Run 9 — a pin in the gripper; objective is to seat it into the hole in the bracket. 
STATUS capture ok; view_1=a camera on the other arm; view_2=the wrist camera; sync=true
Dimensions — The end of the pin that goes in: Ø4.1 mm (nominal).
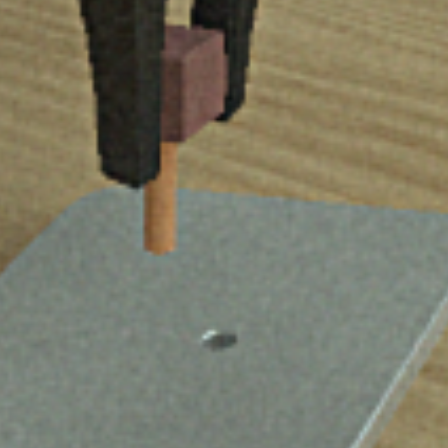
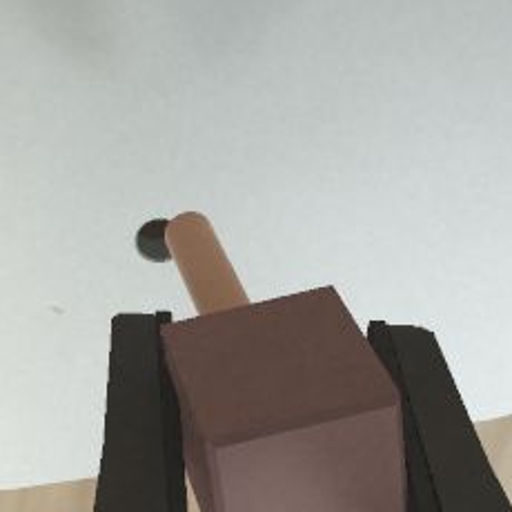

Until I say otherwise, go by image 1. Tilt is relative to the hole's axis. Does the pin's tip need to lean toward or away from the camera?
It needs to lean away from the camera.
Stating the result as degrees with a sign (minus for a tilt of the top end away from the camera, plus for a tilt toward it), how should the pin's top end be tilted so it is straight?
+5°
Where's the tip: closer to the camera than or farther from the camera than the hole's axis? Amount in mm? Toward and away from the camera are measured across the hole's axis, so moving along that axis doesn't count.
Farther, 6 mm
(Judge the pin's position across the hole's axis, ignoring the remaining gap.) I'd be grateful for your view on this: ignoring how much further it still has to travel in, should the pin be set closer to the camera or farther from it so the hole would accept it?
closer
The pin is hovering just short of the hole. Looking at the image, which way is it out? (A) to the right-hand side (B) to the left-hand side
B
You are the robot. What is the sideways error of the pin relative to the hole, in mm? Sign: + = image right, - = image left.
-6 mm
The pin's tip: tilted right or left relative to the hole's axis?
Left
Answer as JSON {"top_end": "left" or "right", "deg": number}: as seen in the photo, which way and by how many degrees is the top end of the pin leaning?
{"top_end": "right", "deg": 6}
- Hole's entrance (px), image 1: (218, 340)
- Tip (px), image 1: (160, 249)
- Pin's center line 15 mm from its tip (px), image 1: (160, 146)
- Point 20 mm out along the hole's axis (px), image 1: (204, 210)
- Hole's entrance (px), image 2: (159, 240)
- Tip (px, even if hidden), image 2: (186, 229)
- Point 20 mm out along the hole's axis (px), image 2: (188, 373)
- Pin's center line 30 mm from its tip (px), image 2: (312, 494)
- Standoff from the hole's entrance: 12 mm
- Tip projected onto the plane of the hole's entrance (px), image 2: (169, 161)
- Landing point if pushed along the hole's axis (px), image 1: (168, 326)
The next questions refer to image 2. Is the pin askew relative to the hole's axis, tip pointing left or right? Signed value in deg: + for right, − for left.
-7
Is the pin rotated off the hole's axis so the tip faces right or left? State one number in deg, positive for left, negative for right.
7
